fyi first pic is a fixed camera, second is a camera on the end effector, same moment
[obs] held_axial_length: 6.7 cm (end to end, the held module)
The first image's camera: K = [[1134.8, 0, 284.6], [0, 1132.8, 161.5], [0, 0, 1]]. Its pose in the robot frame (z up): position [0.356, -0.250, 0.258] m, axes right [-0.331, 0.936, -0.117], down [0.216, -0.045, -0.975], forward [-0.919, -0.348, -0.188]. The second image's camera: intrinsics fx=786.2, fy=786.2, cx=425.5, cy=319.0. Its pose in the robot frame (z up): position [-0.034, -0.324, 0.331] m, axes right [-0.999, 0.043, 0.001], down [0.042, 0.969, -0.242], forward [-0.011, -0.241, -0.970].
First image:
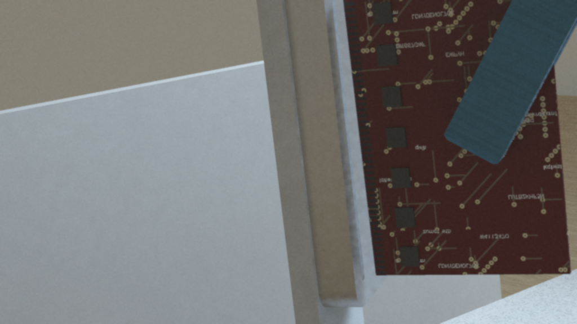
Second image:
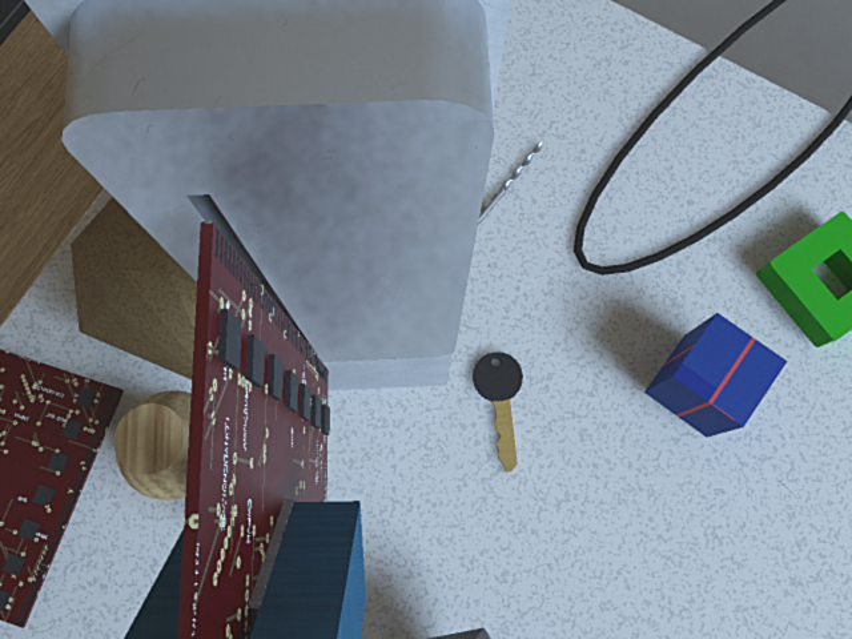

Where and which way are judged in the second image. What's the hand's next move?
Shift the held module 2.2 mm left. Then guide it straight in.
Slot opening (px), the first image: (348, 138)
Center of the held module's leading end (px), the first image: (359, 137)
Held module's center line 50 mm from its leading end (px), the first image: (506, 129)
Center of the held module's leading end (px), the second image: (285, 319)
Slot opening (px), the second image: (273, 302)
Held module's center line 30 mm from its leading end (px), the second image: (281, 486)
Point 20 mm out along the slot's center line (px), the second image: (273, 410)
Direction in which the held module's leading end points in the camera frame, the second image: [-0.02, -0.97, 0.25]
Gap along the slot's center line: 3.4 mm
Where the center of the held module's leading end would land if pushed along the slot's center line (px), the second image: (285, 301)
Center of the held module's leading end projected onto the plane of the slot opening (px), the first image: (350, 137)
